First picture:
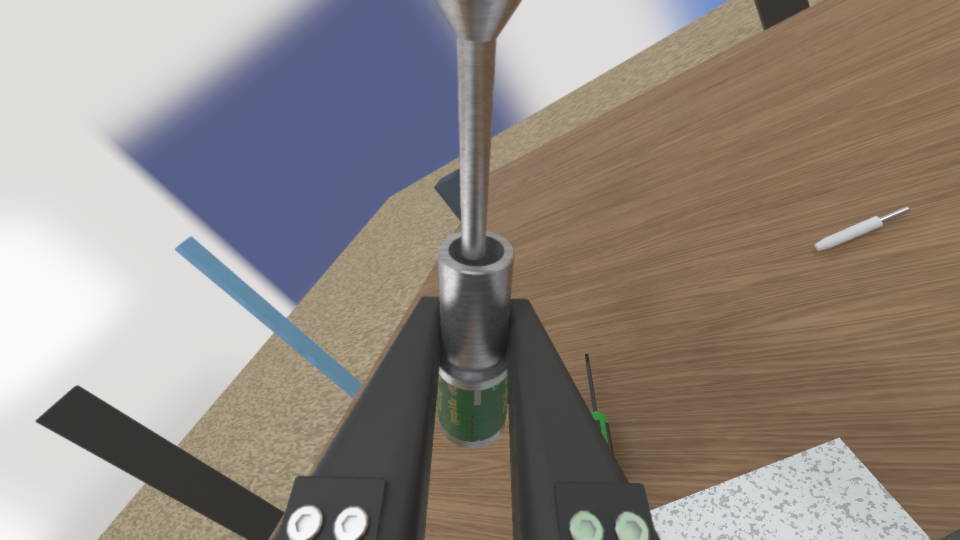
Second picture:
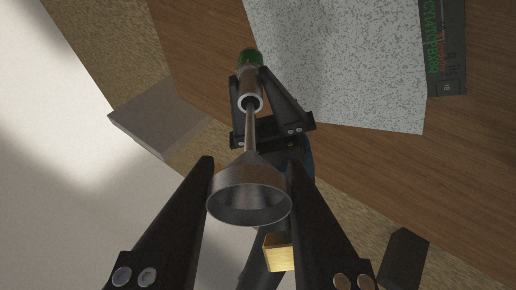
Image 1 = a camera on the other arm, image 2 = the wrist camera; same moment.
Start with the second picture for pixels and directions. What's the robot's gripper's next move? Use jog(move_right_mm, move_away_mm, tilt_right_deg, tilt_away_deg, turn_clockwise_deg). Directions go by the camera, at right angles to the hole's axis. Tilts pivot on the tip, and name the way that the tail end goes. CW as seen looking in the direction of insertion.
jog(0.1, -1.9, 0, 0, 0)
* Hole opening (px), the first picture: (476, 249)
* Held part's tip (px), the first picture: (473, 253)
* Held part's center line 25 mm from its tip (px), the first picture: (474, 155)
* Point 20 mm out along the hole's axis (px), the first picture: (478, 175)
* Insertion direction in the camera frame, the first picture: [-0.03, 0.80, 0.60]
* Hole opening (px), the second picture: (250, 103)
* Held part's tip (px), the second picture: (250, 106)
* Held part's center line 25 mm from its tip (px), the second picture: (250, 129)
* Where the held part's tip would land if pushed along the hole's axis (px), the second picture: (250, 106)
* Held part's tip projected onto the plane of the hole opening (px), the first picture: (473, 253)

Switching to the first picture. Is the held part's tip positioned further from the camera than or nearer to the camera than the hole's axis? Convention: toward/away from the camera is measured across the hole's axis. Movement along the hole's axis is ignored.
Nearer

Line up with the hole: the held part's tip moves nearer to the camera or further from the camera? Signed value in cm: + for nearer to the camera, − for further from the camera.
-0.18

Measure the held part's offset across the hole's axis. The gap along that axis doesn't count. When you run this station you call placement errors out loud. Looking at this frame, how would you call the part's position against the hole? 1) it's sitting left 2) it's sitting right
1
